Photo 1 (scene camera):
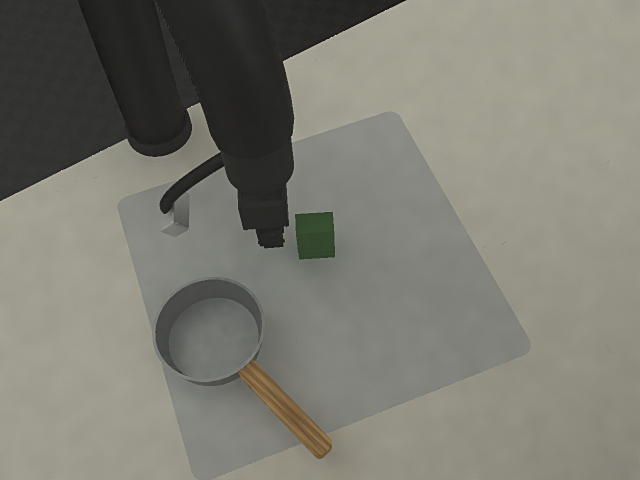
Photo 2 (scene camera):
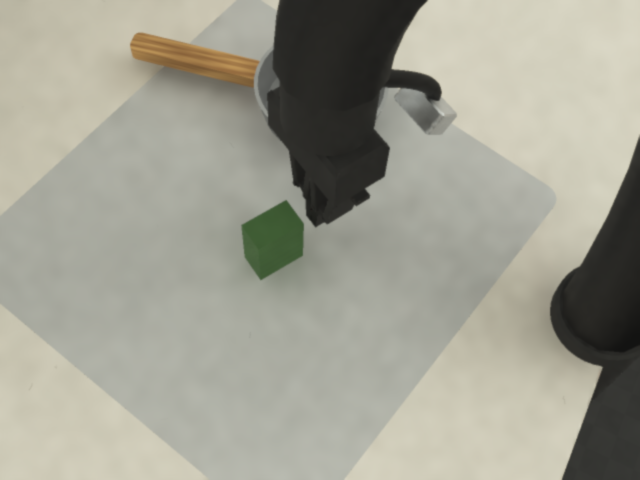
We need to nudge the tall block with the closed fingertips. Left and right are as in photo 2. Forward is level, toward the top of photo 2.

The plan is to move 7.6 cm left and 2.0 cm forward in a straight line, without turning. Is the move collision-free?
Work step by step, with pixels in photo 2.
Path of the gripper's tip: (321, 214) to (236, 194)
Height above the table: 2.5 cm to 2.5 cm
After 2.1 cm, a finger hits the tall block at (287, 201).
Answer: No.
